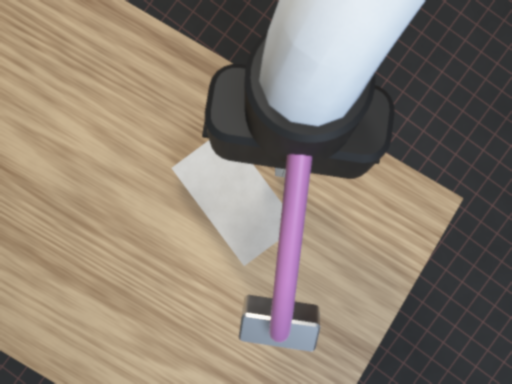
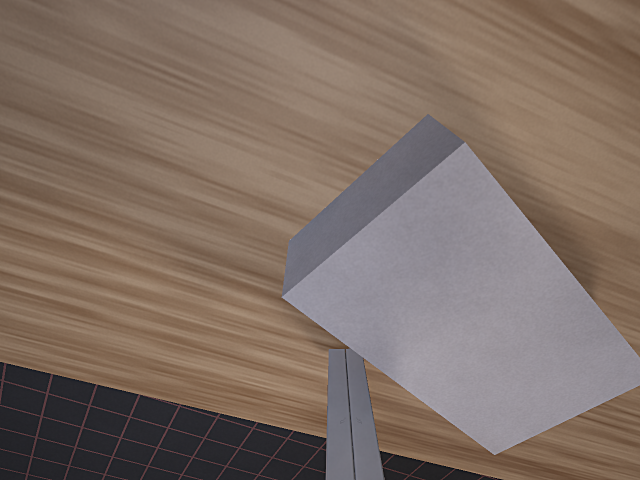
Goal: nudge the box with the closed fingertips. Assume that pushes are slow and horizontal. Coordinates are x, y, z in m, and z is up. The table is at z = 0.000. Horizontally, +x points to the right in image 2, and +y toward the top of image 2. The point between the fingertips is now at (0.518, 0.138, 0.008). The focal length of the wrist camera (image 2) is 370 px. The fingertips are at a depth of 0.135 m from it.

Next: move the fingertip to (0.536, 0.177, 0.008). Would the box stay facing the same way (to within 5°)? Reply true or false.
false

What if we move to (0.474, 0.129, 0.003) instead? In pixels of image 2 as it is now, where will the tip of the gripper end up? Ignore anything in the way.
(228, 369)

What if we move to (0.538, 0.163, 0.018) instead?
(414, 330)
